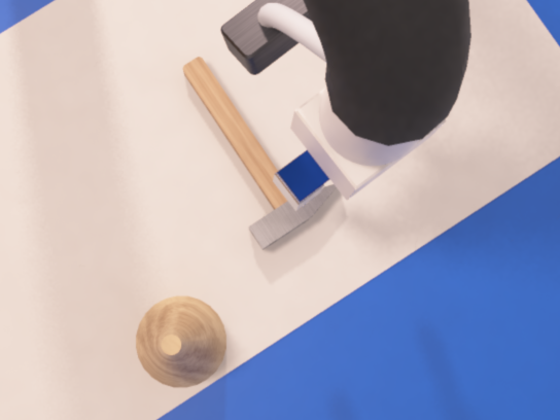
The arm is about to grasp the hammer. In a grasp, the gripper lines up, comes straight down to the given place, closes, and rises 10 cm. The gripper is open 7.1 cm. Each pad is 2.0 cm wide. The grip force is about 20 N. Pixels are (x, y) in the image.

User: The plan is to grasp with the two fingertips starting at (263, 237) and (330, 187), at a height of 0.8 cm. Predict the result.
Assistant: A finger hits the hammer on the way in.
